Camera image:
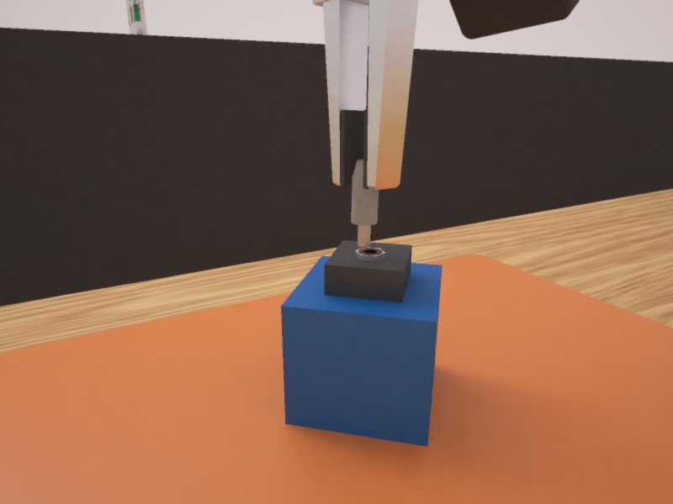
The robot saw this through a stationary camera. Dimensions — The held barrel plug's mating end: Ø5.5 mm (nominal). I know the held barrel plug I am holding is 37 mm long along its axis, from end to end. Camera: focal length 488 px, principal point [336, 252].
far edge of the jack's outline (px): [370, 249]
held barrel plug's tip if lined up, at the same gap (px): [370, 246]
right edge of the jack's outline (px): [377, 251]
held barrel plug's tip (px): [363, 246]
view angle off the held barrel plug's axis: 71.7 deg
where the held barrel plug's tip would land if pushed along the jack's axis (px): [363, 251]
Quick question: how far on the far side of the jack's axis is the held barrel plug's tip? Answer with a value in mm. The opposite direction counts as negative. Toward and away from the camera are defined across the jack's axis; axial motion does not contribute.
0.1
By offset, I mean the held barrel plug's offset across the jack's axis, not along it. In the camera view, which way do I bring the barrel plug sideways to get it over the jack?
To the right
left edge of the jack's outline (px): [363, 251]
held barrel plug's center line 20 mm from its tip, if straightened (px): [364, 201]
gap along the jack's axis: 2.3 mm
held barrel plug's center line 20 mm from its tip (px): [364, 201]
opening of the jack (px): [370, 251]
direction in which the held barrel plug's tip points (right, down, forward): [-0.01, 0.95, 0.33]
